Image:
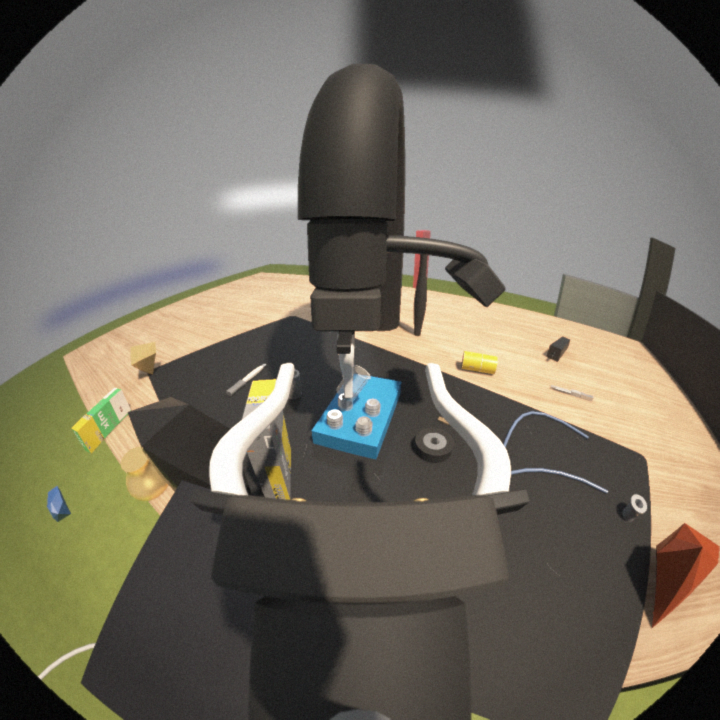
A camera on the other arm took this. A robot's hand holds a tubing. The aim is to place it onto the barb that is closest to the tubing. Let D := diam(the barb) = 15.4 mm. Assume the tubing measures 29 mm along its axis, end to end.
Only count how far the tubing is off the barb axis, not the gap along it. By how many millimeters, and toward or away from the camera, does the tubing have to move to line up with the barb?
3.5 mm away from the camera.

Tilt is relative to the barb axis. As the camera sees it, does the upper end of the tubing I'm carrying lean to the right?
Yes

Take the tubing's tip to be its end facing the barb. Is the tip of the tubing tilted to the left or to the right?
The tip is tilted to the left.

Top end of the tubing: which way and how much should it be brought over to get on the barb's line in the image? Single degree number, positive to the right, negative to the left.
-32°
